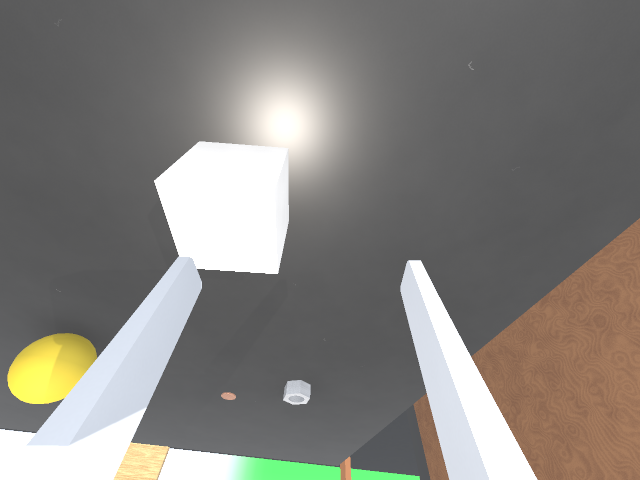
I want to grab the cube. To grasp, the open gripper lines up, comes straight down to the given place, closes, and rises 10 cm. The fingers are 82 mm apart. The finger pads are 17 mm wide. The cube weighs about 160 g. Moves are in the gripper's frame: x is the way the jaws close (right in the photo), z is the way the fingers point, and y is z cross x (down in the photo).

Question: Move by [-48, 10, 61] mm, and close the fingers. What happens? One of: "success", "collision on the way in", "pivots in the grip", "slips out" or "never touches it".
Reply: success
